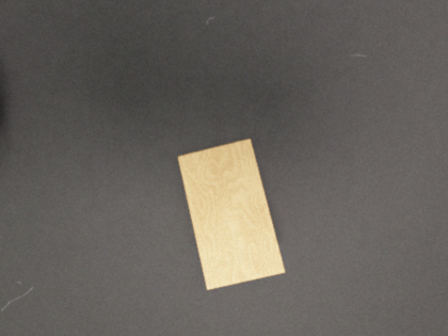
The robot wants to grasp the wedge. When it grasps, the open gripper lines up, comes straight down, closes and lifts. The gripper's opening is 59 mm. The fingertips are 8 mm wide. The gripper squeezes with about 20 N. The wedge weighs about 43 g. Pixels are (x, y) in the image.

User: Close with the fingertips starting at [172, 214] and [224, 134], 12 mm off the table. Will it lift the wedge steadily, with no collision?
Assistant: No.
